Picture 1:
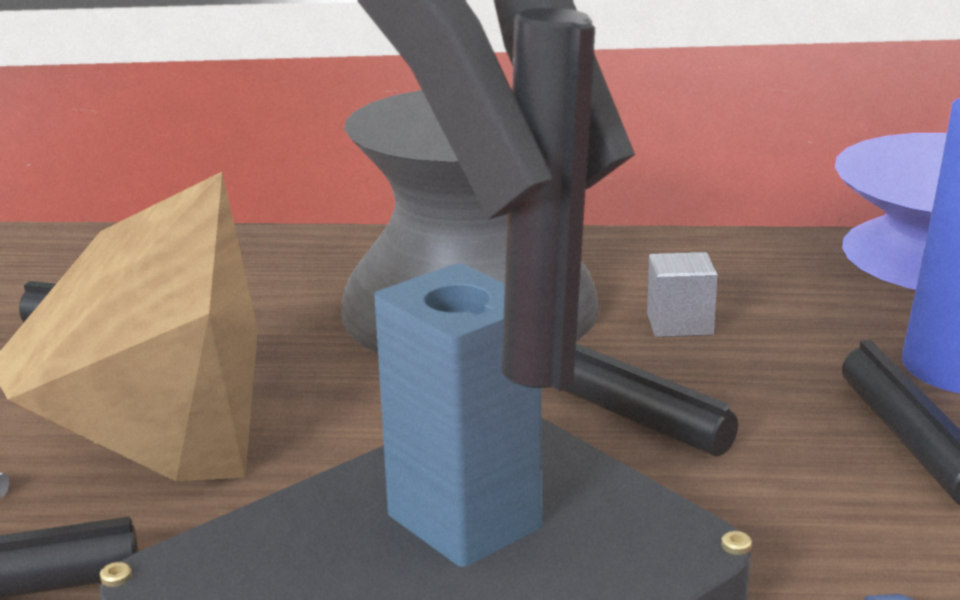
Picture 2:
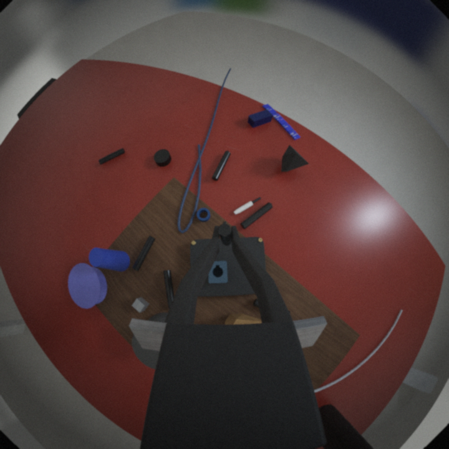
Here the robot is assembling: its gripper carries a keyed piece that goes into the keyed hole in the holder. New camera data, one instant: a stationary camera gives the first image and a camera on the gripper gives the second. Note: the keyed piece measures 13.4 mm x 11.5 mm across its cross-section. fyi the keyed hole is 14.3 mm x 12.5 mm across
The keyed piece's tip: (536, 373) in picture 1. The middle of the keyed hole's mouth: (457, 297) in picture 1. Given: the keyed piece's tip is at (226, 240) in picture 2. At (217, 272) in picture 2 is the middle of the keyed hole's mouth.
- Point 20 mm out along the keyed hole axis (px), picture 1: (453, 199)
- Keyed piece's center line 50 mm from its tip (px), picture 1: (550, 76)
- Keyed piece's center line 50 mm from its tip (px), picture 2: (224, 232)
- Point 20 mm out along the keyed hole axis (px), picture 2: (217, 272)
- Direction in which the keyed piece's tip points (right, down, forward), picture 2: [0.06, 0.26, 0.96]
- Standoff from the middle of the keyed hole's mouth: 3 mm
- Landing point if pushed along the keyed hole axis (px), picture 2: (226, 241)
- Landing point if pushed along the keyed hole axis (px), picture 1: (536, 387)
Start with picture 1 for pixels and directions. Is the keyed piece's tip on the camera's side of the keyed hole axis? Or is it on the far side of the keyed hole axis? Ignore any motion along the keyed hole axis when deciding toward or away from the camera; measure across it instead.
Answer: Camera's side
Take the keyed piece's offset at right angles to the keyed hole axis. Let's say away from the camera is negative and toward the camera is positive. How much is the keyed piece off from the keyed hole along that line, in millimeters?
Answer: +35 mm
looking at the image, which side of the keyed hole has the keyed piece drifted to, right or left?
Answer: right
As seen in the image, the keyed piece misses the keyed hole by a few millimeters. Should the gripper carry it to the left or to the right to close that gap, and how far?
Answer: To the left, 14 mm
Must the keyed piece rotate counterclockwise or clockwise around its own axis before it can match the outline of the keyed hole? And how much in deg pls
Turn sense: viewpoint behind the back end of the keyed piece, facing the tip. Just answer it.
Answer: Counterclockwise, 2.4°
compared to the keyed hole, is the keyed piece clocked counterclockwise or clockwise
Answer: clockwise
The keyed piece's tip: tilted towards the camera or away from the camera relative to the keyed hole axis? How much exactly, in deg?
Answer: Towards, 2.0°
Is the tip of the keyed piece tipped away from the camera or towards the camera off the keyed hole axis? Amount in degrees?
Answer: Towards, 2.0°
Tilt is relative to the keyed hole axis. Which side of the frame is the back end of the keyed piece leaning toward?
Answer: Right
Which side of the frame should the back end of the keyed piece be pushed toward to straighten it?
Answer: Left
